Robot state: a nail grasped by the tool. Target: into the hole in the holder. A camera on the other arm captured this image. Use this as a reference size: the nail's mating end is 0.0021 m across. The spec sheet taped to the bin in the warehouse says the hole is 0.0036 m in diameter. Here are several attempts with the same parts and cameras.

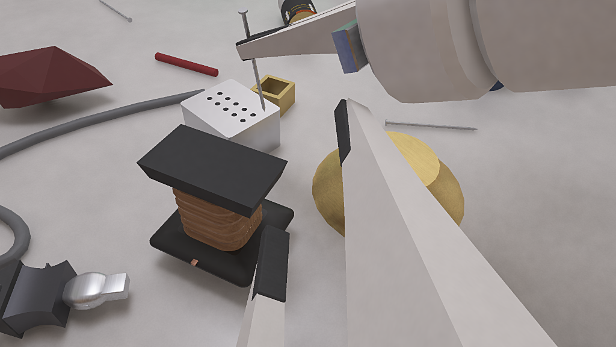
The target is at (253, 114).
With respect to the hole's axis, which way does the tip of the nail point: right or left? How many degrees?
Right, 7°

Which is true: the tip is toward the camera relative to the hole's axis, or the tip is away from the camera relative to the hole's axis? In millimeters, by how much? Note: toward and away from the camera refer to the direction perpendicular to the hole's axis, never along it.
Toward, 1.9 mm
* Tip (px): (264, 111)
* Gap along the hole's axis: 3.5 mm

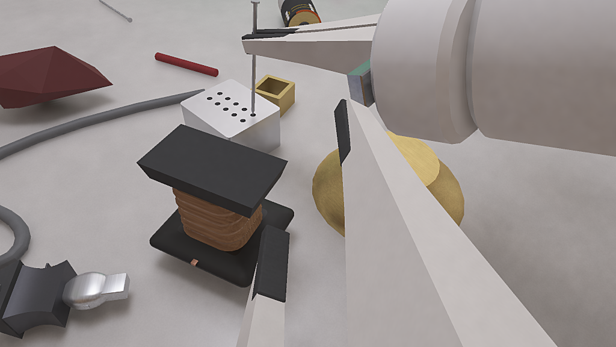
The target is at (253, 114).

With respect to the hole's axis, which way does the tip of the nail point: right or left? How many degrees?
Left, 5°

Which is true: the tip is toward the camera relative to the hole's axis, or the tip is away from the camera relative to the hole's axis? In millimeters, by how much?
Toward, 1.0 mm
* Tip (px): (252, 114)
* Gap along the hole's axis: 0.9 mm

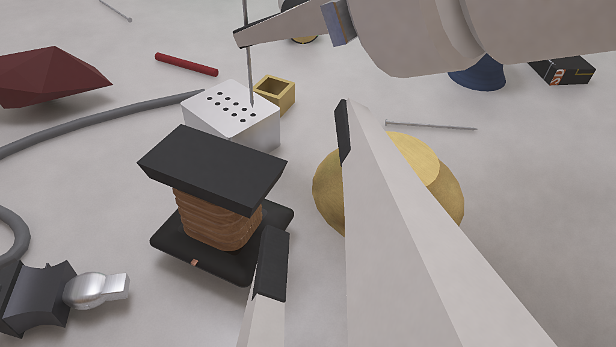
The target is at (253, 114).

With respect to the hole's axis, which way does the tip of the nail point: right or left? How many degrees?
0°

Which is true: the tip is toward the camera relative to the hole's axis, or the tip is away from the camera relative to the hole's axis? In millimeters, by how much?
0.0 mm
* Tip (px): (252, 107)
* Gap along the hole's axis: 5.5 mm
